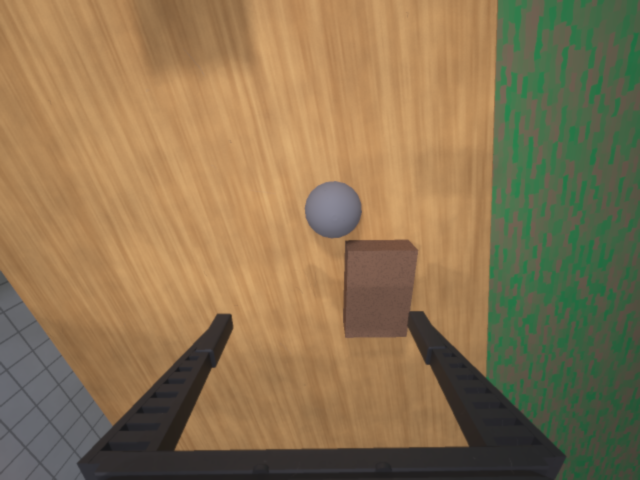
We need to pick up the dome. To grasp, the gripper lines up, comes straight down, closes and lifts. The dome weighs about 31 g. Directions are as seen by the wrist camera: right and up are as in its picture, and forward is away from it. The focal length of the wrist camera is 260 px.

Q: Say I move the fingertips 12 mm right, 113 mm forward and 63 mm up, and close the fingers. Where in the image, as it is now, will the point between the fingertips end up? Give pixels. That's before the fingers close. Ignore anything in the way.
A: (332, 223)

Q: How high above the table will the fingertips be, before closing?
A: 7 mm

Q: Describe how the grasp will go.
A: It's held firmly, and lifts cleanly.
